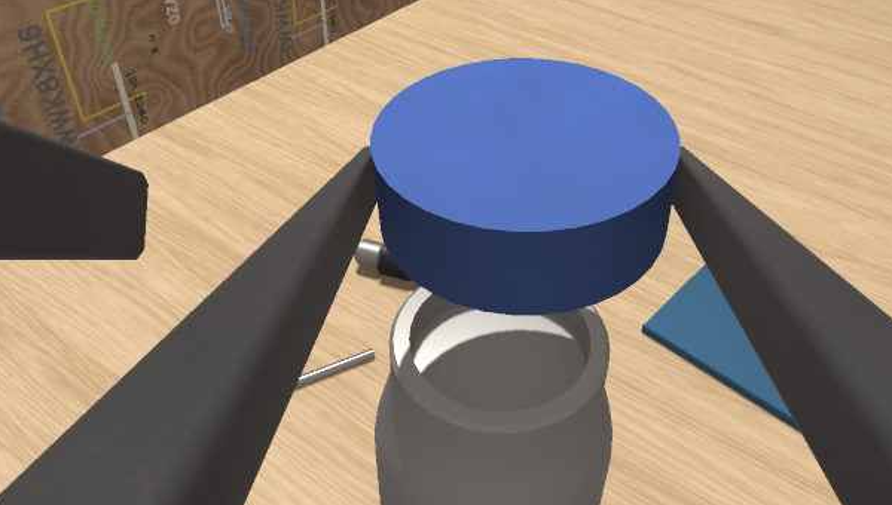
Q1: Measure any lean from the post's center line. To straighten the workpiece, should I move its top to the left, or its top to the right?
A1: Top to the right
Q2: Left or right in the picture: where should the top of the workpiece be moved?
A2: Right
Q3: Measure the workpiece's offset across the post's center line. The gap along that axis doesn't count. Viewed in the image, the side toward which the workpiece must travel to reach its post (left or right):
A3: Left
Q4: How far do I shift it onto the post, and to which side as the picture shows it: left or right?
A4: 2.9 mm to the left
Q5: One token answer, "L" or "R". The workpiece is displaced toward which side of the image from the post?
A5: R
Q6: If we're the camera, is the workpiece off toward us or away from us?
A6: toward us
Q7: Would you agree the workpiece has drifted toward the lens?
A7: Yes
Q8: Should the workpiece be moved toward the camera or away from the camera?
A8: away from the camera
